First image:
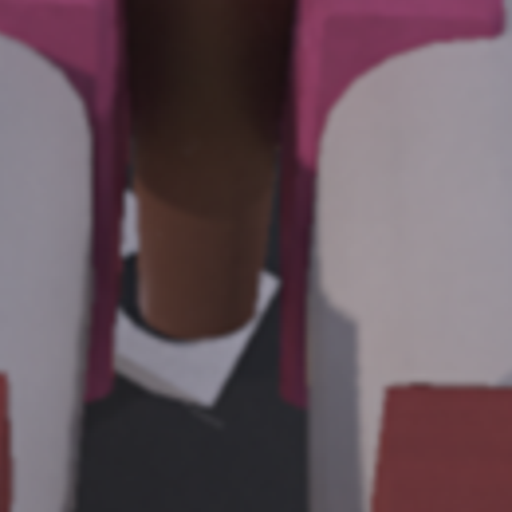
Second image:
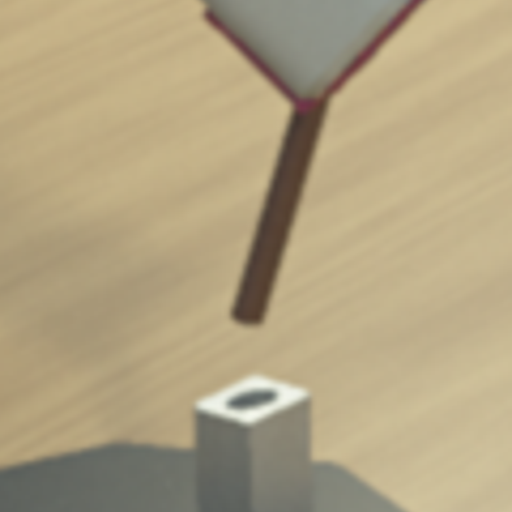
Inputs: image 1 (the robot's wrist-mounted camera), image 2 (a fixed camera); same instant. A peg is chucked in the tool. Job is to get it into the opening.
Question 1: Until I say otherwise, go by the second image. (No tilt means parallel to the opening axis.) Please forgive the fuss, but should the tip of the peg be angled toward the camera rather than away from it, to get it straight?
No
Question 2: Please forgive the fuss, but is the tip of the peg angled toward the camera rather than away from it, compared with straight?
Yes
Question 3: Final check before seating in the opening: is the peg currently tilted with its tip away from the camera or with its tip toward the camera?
It is tilted with its tip 8.0° toward the camera.
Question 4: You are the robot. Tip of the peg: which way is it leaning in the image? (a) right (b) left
b
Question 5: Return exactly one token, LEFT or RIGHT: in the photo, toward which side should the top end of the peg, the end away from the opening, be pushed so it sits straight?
LEFT
